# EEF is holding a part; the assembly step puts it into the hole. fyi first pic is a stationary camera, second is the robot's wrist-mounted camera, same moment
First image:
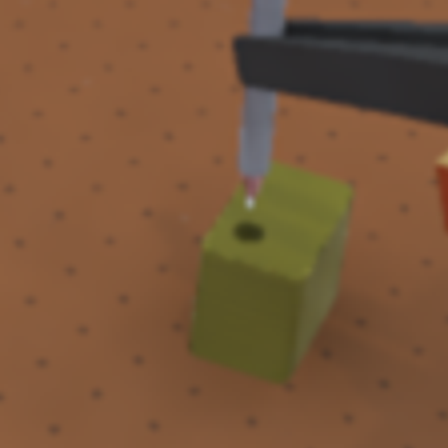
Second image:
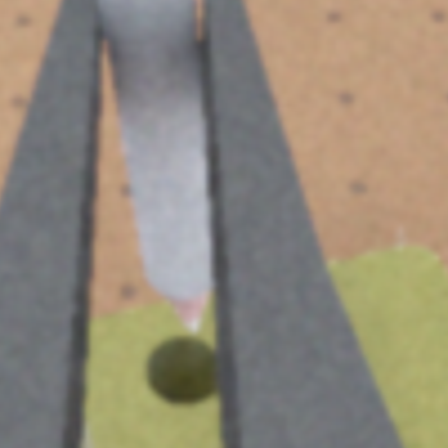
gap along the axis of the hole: 0.81 cm

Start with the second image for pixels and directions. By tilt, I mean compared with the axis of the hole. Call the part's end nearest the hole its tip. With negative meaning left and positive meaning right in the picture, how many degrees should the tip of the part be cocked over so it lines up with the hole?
-5°

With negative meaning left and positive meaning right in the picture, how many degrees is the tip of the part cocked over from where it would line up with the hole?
5°
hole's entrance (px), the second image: (183, 370)
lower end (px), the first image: (250, 205)
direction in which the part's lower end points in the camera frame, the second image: [0.09, 0.68, 0.73]
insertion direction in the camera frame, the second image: [0.00, 0.68, 0.73]
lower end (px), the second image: (192, 327)
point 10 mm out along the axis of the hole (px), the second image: (185, 328)
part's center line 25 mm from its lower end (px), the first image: (256, 135)
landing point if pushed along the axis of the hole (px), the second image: (191, 361)
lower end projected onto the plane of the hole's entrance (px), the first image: (246, 229)

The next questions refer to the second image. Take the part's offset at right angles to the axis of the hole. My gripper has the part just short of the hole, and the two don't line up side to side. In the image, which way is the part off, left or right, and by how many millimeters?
Right, 0.9 mm

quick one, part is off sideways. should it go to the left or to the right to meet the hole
to the left
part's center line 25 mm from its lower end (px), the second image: (176, 208)

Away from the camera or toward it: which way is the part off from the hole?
away

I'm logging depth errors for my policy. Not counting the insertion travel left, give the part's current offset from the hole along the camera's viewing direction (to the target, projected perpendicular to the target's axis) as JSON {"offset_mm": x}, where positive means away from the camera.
{"offset_mm": 1.3}
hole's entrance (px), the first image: (248, 232)
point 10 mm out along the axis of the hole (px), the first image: (252, 203)

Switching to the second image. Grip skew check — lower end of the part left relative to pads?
no
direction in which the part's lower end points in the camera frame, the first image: [-0.05, 0.84, 0.55]
